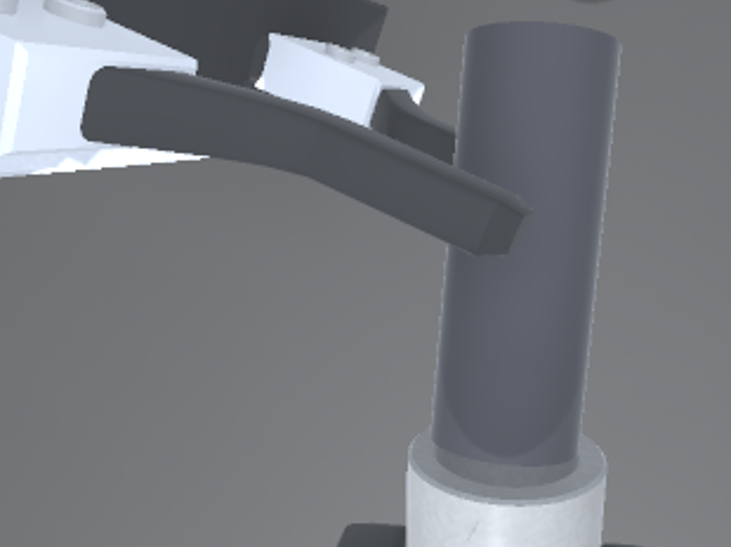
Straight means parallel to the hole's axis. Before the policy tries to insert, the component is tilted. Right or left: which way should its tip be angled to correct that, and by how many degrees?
Right, 3 degrees
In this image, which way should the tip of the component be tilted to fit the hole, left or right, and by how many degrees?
Right, 3 degrees
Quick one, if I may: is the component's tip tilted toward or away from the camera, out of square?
Toward
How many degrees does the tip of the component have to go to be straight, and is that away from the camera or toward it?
9°, away from the camera
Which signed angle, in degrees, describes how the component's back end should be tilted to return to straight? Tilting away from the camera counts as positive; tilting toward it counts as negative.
-9°
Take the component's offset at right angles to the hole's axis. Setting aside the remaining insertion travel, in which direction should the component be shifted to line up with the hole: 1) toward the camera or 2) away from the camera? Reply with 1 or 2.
2
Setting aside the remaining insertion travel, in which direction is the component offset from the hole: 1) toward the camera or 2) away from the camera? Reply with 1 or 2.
1
